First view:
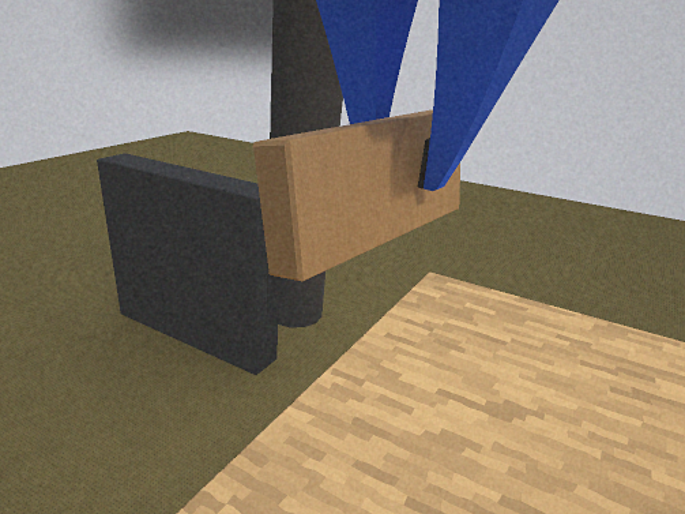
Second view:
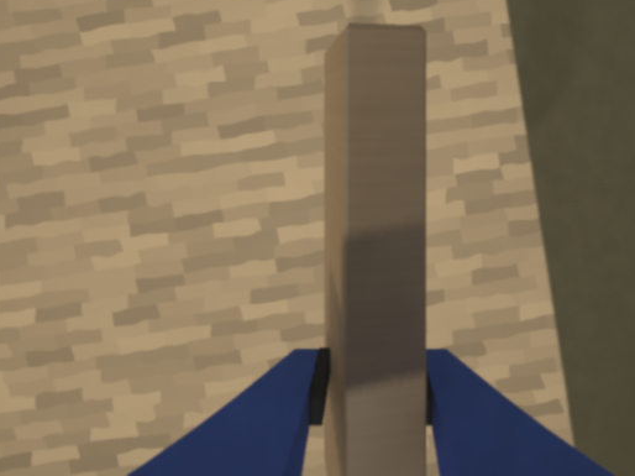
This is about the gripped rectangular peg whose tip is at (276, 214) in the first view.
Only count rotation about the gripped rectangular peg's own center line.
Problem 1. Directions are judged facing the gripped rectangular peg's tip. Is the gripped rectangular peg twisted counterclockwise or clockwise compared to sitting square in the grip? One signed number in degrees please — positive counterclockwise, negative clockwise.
11
